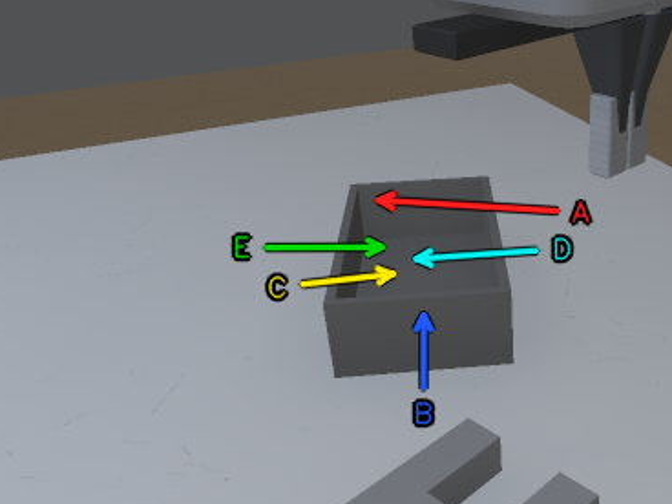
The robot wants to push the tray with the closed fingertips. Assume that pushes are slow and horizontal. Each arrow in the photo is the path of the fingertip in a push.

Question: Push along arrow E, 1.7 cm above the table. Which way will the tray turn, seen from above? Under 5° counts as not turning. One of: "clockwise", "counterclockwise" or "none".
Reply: clockwise

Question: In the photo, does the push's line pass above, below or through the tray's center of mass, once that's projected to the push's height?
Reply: Above it

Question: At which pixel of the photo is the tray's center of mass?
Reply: (423, 271)

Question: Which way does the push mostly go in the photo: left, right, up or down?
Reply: right

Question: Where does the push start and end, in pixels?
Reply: From (266, 247) to (382, 247)
